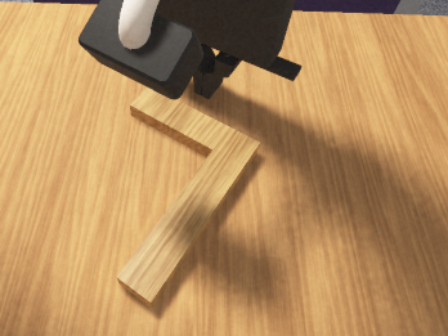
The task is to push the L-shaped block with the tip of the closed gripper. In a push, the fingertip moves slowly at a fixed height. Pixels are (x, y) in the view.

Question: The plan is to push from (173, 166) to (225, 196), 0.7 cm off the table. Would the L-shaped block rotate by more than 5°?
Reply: No.
